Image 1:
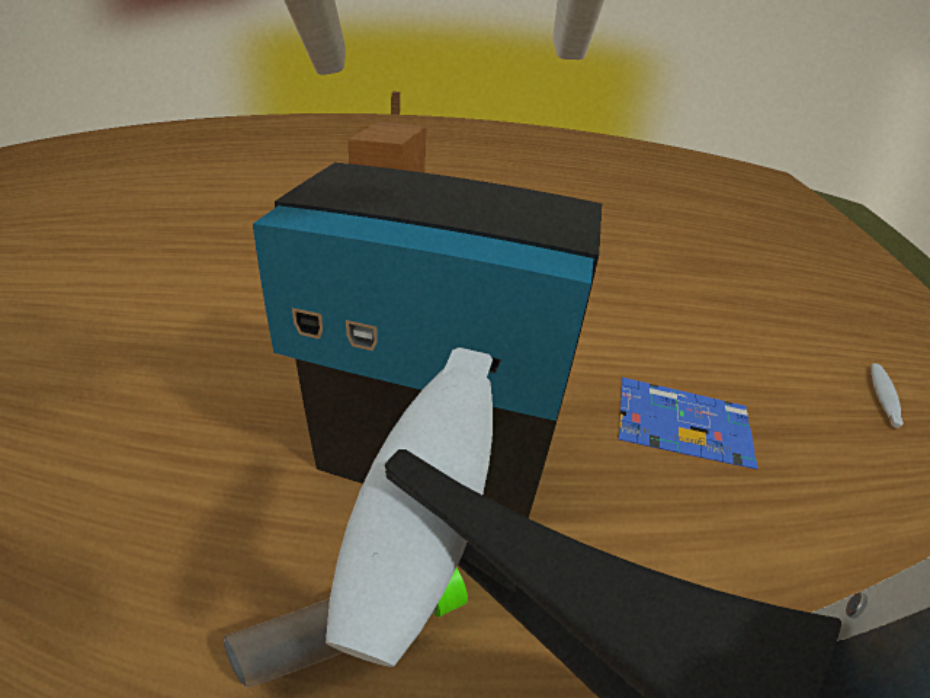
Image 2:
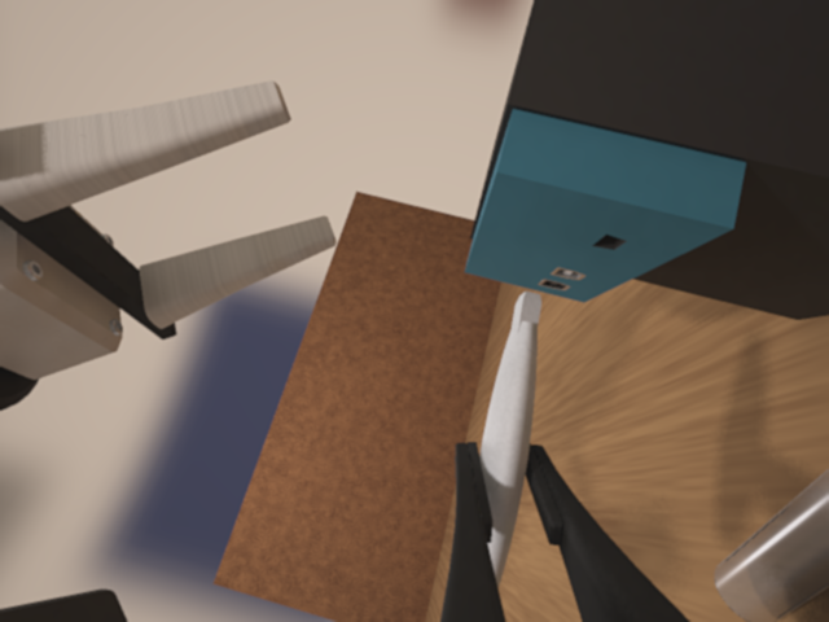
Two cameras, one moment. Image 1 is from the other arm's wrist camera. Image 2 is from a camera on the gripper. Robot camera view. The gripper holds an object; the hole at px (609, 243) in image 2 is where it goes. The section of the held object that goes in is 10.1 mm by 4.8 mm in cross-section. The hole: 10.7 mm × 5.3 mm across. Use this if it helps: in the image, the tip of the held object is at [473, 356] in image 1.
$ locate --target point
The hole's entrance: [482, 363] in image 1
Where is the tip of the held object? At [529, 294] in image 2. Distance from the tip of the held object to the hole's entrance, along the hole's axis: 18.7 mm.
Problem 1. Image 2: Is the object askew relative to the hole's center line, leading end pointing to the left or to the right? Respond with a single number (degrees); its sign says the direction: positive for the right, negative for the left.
-4
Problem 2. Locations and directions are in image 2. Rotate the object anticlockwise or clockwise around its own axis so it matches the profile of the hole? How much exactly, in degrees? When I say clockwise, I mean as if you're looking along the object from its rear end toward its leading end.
1° anticlockwise
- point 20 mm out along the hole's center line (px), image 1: [465, 407]
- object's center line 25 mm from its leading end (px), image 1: [445, 430]
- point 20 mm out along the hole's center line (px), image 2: [593, 316]
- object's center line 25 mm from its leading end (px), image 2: [513, 391]
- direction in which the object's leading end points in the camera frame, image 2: [0.19, -0.97, 0.13]
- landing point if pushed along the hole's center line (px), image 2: [546, 226]
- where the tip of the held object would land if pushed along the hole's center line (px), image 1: [489, 316]
